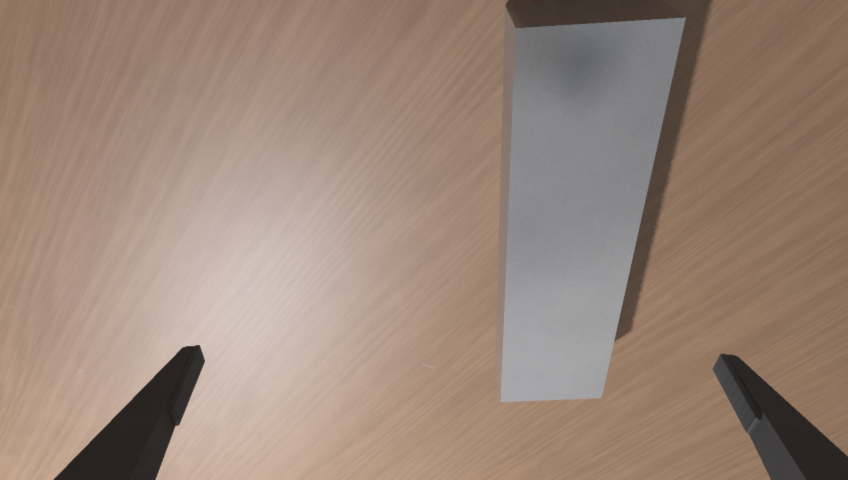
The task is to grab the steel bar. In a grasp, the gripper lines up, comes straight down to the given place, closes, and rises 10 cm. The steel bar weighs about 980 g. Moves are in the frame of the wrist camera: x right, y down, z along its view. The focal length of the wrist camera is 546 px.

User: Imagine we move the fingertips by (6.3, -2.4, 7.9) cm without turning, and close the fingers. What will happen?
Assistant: It's held firmly, and lifts cleanly.

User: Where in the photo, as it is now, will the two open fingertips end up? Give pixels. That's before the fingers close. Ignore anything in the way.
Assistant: (479, 234) and (775, 240)

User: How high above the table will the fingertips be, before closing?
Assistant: 0.7 cm

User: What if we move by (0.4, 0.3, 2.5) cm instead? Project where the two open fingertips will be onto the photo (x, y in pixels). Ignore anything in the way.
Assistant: (262, 342) and (680, 348)

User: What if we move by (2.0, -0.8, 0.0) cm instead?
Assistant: (301, 311) and (812, 320)

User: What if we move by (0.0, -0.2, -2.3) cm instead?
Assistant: (143, 371) and (792, 381)

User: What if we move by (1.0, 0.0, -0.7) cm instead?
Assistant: (244, 360) and (789, 368)
